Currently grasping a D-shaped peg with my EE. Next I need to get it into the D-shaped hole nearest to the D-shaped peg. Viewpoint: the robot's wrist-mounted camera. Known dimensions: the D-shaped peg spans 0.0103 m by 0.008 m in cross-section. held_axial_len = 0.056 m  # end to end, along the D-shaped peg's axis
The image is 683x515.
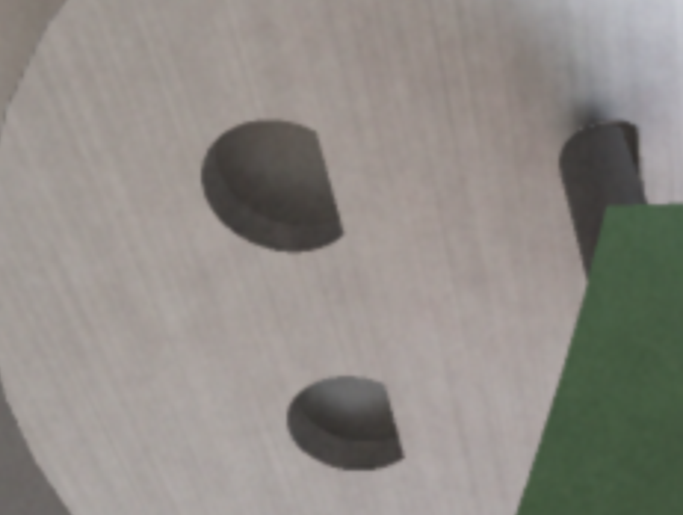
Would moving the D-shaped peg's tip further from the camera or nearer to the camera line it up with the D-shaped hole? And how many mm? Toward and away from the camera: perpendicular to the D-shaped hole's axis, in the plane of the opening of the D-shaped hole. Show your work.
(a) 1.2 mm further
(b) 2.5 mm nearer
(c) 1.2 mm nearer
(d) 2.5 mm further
Tip at (598, 158), D-shaped hole at (611, 162)
Gap along the axis ≈ 3.1 mm
Pushed straight in, it lands at (598, 146)
Its miss has a component of 16.8 px nearer to the camera
Scale that way ≈ 6.85 px/mm
Offset = 16.8 / 6.85 = 2.5 mm
So: d
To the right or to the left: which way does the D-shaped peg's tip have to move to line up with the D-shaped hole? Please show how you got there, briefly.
Tip at (598, 158), D-shaped hole at (611, 162)
Gap along the axis ≈ 3.1 mm
Pushed straight in, it lands at (598, 146)
Its miss has a component of 12.0 px to the left
Scale that way ≈ 7.87 px/mm
Offset = 12.0 / 7.87 = 1.5 mm
So: right
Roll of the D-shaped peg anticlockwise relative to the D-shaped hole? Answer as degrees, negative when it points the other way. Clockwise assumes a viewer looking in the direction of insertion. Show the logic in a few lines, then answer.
Across its tip, its midline runs from (571, 162) to (625, 154)
Matched to the D-shaped hole, that would run from (571, 162) to (625, 154)
So it's rolled about 0°
So: 0
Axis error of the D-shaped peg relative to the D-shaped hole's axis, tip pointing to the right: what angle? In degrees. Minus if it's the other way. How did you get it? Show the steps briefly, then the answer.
Tip at (598, 158)
10 mm back along its center line: (612, 201)
If it were straight, that would be at (601, 201)
The difference has a component of 11.3 px to the right
At about 8.63 px/mm, that's 11.3 / 8.63 = 1.3 mm
Its tail end leans asin(1.3 / 10) = 7° that way, so its tip points to the left
So: -7
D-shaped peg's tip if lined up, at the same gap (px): (612, 174)
